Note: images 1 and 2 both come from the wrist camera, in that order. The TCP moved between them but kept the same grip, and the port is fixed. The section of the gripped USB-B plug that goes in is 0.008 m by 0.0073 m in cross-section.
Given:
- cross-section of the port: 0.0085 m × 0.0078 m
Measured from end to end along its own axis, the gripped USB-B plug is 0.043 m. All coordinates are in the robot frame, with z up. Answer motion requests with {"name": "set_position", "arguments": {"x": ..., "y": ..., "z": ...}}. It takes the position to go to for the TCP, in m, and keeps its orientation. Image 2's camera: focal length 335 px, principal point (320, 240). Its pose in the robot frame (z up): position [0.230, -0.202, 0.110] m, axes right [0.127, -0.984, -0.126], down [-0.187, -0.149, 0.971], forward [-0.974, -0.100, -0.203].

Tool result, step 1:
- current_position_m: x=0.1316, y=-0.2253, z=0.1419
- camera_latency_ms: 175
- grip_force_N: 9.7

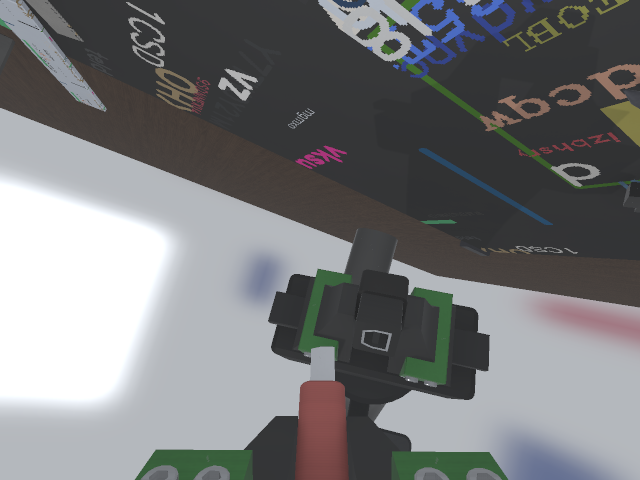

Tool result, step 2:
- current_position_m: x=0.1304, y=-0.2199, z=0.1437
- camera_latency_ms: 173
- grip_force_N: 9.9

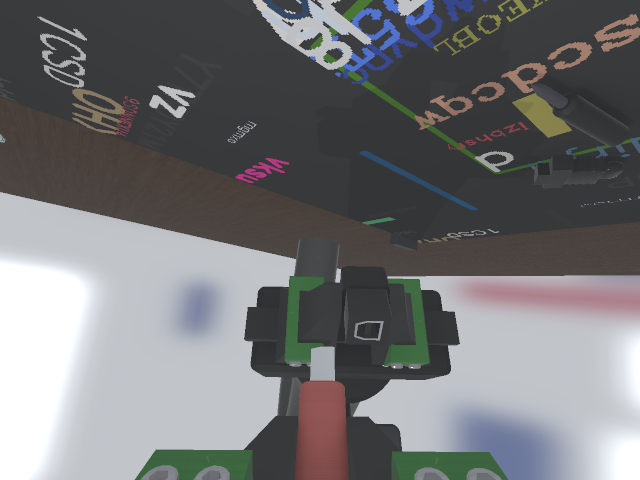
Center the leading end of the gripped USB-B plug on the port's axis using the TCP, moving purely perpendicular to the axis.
{"name": "set_position", "arguments": {"x": 0.1315, "y": -0.2360, "z": 0.1427}}
